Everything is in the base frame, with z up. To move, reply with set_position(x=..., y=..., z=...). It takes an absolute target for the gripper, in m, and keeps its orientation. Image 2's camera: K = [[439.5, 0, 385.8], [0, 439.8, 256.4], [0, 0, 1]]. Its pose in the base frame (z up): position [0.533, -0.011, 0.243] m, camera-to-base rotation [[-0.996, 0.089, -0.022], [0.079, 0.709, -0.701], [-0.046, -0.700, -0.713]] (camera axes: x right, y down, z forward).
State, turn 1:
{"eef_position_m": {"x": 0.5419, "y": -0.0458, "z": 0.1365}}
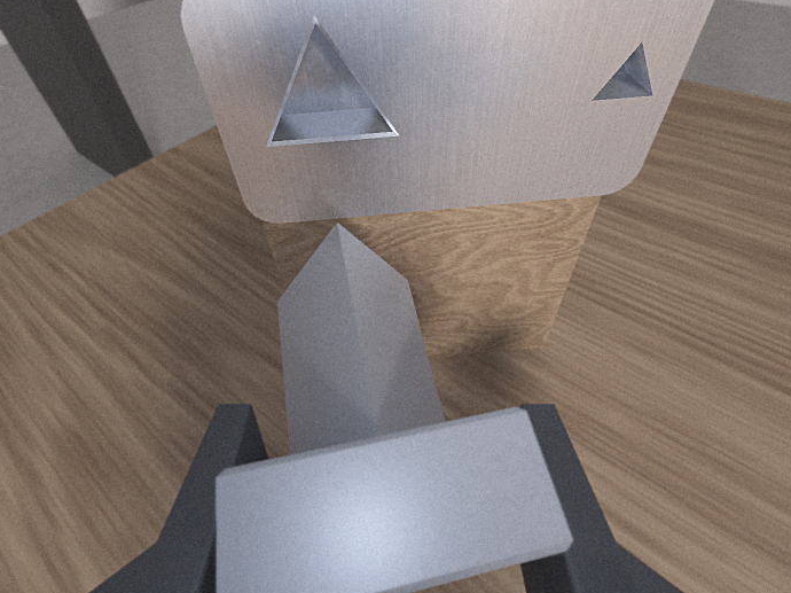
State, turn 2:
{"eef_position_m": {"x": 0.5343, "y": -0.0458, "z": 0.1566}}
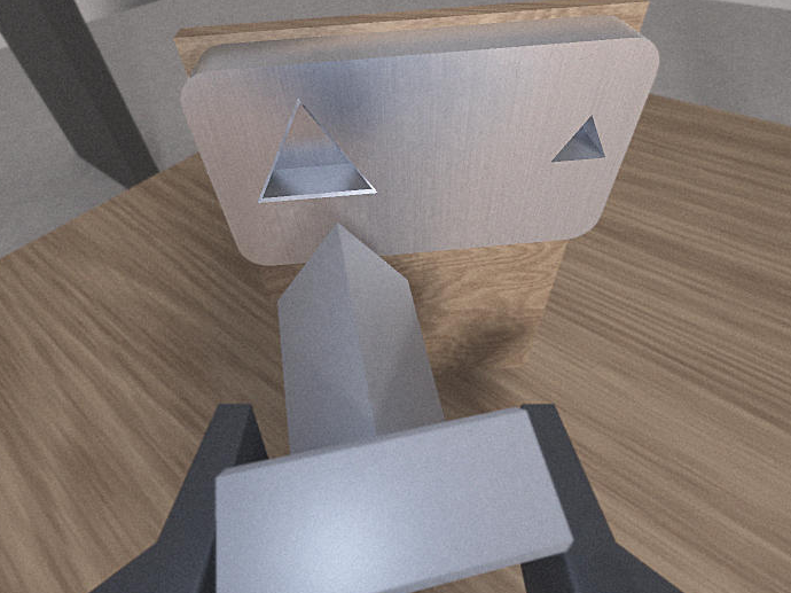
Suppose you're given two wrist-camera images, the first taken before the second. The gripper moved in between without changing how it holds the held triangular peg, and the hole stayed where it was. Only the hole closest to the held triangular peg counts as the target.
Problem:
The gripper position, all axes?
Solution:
{"x": 0.5343, "y": -0.0458, "z": 0.1566}
